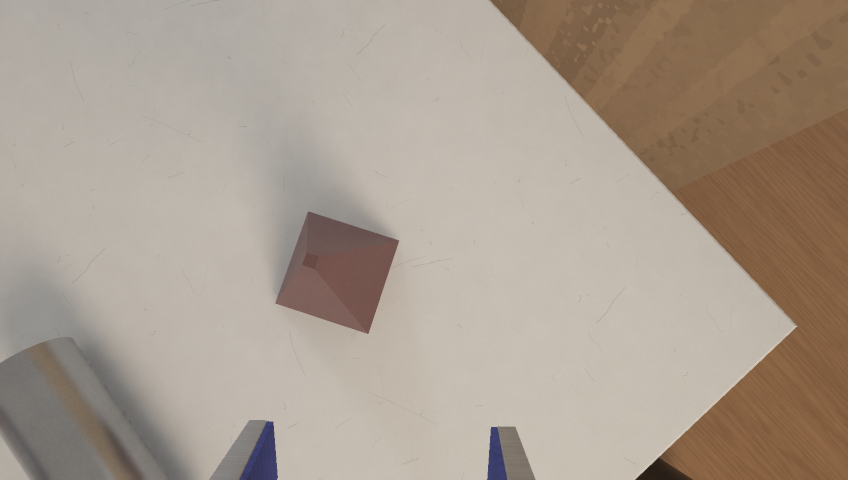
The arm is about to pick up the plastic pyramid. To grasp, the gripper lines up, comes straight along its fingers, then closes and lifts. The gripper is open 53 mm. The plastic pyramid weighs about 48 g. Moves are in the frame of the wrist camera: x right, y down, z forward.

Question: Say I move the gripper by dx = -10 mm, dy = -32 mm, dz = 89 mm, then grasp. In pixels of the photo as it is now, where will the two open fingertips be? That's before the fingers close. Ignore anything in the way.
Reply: (313, 288) and (438, 292)

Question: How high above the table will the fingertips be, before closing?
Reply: 38 mm

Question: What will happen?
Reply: A finger hits the plastic pyramid on the way in.

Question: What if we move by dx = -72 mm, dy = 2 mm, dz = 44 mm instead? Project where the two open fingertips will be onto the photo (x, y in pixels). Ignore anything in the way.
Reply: (100, 400) and (258, 404)

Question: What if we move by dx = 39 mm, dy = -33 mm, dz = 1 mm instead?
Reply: (431, 316) and (642, 322)

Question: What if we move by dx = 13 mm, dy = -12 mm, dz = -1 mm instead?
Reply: (325, 403) and (541, 409)
